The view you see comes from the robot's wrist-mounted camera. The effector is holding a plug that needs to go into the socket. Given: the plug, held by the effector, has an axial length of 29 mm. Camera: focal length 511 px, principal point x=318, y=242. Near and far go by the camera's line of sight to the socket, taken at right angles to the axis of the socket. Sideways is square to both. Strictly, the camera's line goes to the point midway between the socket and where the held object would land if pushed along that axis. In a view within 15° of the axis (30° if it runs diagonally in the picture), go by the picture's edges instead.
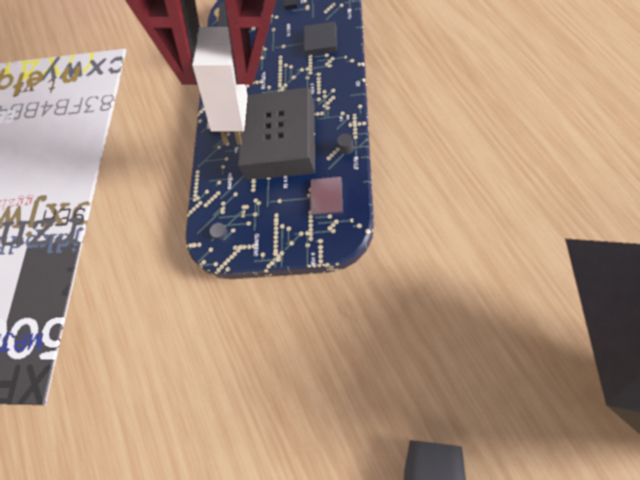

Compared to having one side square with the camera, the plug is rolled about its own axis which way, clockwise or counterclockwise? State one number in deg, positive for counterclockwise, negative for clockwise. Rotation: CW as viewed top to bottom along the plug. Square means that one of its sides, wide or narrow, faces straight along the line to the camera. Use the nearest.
-14
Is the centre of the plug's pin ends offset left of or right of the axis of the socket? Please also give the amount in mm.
10 mm left
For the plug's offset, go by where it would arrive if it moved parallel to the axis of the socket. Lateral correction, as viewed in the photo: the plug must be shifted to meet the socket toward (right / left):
Right
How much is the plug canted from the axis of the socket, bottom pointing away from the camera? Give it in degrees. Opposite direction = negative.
0
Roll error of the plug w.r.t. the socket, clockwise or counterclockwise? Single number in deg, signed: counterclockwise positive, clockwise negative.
0
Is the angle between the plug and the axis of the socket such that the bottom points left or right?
left
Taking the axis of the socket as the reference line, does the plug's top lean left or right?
right
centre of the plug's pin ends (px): x=233, y=132
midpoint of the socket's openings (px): x=273, y=124
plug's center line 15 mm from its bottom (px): x=224, y=90
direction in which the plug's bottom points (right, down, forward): [0.00, 0.47, 0.88]
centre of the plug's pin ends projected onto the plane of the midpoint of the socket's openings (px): x=236, y=137
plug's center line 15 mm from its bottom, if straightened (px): x=212, y=95
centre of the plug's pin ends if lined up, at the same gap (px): x=271, y=119
